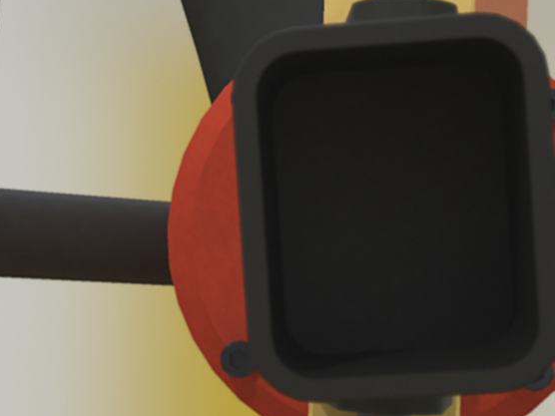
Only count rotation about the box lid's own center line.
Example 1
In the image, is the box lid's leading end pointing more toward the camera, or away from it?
toward
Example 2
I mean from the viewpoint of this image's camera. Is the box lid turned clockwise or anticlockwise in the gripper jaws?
anticlockwise
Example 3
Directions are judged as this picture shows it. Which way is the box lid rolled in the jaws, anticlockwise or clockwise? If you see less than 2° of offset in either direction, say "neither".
anticlockwise
